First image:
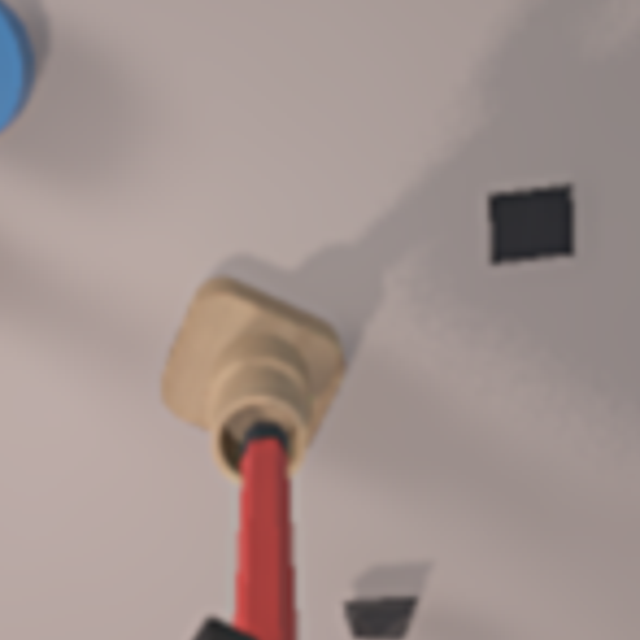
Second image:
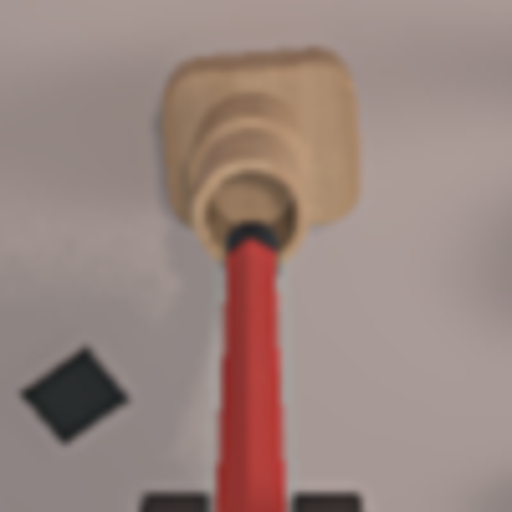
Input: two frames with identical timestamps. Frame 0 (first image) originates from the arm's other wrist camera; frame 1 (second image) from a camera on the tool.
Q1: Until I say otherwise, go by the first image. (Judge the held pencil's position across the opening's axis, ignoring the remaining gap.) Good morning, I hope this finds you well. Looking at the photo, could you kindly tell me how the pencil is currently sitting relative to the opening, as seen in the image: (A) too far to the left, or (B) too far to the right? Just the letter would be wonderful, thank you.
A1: B
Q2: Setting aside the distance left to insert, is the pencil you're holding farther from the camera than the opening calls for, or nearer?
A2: Nearer
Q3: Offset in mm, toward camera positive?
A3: 2.7 mm
